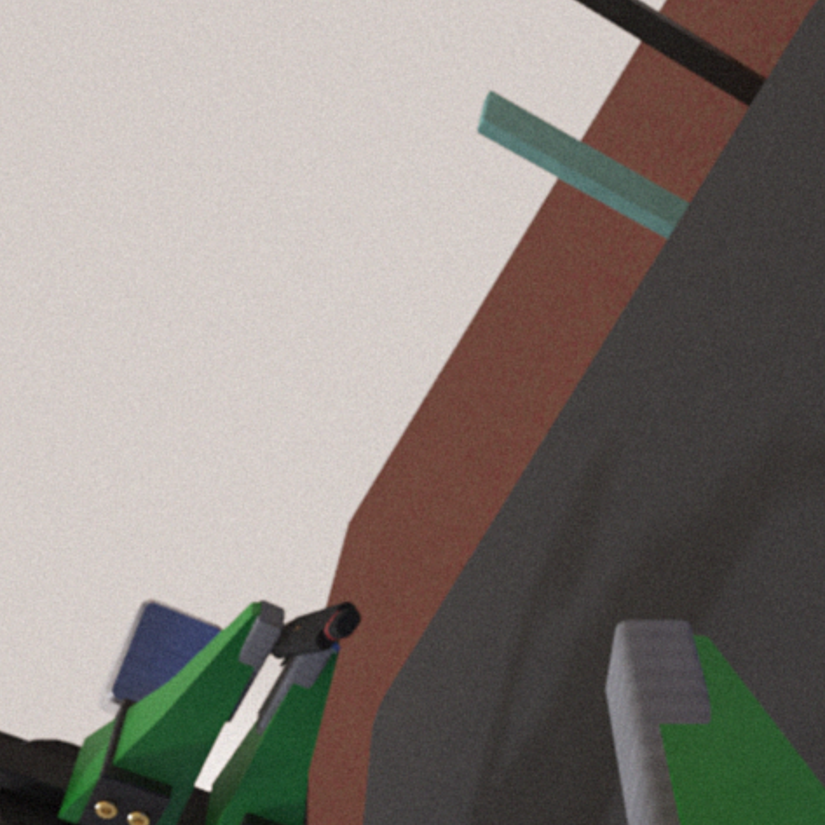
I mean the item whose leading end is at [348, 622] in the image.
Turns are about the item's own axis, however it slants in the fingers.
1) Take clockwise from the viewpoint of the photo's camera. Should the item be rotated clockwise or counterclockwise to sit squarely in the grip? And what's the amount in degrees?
Counterclockwise, 17°
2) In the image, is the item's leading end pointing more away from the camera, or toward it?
Toward
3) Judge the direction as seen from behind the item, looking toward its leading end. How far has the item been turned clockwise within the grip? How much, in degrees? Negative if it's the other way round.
-17
